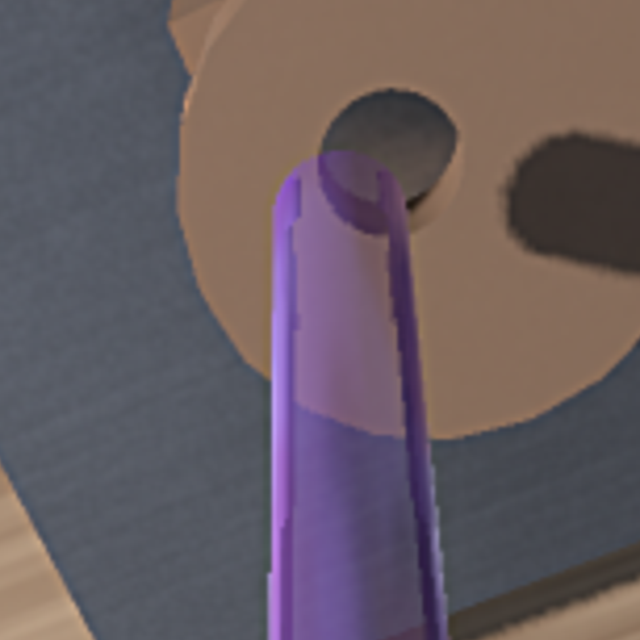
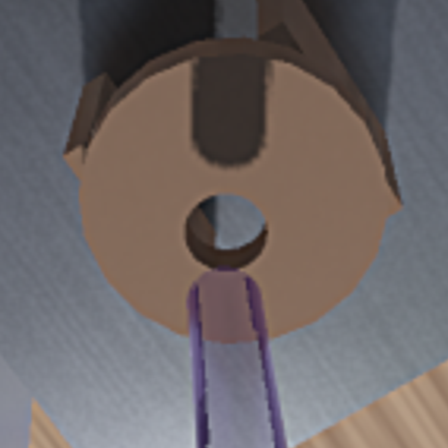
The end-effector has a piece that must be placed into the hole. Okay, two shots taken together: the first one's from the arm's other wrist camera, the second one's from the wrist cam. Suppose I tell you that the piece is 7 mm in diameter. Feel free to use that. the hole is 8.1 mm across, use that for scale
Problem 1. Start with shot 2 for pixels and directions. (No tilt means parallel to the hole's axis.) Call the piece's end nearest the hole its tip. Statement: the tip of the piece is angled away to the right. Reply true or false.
false
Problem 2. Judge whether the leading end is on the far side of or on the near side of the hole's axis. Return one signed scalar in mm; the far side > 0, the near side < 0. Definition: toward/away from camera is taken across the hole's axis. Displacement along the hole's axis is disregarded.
2.9
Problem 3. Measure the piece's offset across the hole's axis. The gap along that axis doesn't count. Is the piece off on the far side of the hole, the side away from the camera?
Yes
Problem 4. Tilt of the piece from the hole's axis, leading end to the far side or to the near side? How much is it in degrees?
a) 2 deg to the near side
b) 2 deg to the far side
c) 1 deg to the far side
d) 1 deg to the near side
b
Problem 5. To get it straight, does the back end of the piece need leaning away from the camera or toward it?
Away from the camera
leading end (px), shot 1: (340, 217)
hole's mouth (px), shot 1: (390, 164)
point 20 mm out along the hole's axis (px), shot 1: (397, 292)
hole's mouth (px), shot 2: (225, 232)
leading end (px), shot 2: (224, 302)
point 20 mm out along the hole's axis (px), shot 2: (223, 317)
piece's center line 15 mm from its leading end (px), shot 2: (232, 368)
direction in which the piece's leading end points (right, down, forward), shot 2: [-0.09, -0.36, 0.93]
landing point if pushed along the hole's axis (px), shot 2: (225, 260)
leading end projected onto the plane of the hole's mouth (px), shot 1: (340, 156)
